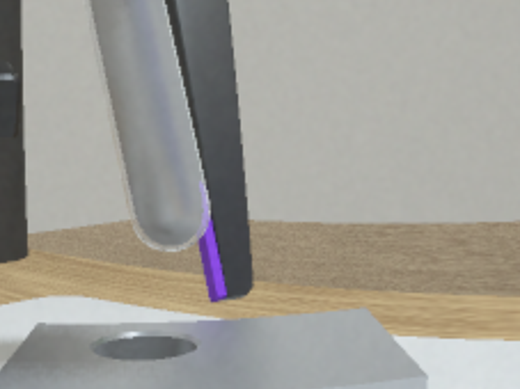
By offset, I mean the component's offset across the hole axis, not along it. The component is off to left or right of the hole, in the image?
Right

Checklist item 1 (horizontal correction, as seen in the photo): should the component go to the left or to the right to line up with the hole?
Left

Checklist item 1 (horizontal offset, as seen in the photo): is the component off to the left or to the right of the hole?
Right

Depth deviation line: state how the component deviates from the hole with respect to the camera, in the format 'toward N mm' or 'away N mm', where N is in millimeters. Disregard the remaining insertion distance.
away 19.0 mm

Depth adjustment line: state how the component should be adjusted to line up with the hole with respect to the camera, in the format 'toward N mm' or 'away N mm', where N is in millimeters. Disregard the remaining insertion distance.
toward 19.0 mm

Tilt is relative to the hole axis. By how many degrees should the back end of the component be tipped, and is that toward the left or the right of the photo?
10°, toward the right.

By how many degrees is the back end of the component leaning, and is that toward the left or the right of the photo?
10°, toward the left.

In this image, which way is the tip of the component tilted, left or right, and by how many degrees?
Right, 10 degrees
